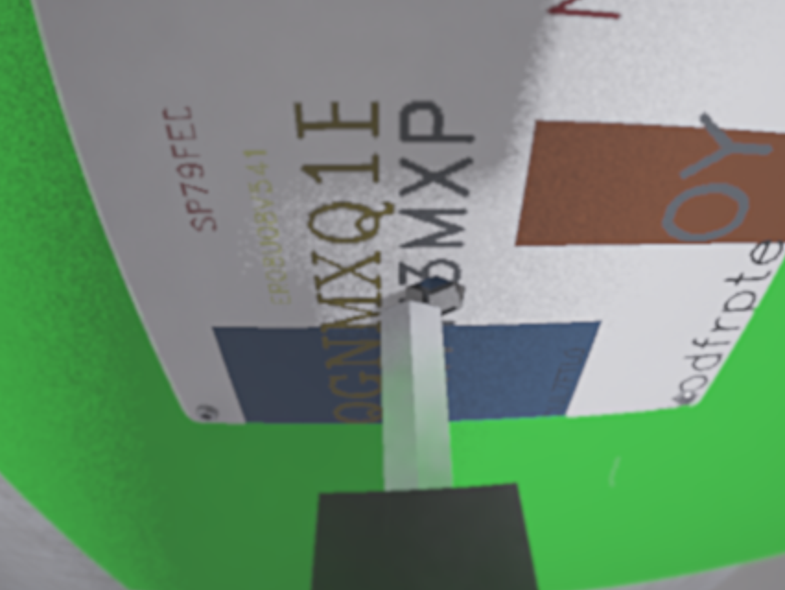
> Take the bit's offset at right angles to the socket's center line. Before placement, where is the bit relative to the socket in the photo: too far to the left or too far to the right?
It's too far to the left.
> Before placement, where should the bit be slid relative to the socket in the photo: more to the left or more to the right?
It should be slid more to the right.
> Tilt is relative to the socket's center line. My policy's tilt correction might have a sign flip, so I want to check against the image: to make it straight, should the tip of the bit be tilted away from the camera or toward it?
The tip should be tilted away from the camera.
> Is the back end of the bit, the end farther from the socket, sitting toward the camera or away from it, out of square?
Away from it
